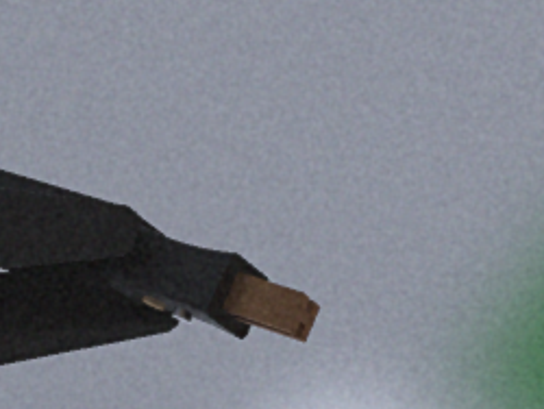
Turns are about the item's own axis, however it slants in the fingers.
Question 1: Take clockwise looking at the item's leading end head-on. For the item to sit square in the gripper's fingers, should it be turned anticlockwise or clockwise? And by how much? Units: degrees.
clockwise, 15°
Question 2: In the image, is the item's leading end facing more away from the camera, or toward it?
toward
